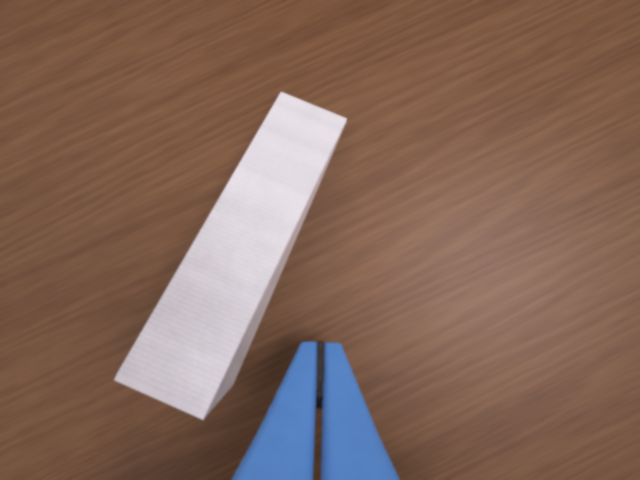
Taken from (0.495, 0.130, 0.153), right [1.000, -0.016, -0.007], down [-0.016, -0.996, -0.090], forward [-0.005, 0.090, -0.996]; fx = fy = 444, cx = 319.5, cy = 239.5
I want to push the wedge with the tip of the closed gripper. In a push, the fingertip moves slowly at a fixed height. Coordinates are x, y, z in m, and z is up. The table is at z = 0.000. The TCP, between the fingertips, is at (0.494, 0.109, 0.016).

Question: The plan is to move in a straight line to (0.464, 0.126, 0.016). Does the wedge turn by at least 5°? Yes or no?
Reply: Yes

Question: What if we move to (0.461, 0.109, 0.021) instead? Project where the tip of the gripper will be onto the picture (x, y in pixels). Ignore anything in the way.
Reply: (206, 351)

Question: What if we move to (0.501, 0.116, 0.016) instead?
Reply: (343, 325)

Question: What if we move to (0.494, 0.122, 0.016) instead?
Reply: (320, 306)

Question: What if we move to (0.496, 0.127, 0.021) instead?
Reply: (325, 290)
